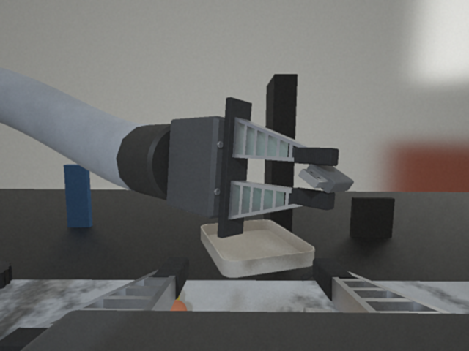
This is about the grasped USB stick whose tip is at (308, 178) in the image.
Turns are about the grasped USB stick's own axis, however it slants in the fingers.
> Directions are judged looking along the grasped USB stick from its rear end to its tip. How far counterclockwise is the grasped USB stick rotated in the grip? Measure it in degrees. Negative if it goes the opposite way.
30
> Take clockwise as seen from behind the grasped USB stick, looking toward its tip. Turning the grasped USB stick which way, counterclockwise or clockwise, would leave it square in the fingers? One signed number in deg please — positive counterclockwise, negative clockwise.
-30
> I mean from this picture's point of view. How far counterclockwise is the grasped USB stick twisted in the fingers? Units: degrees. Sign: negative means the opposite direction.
-30
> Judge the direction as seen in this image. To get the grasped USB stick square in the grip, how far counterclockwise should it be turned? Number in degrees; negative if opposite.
30
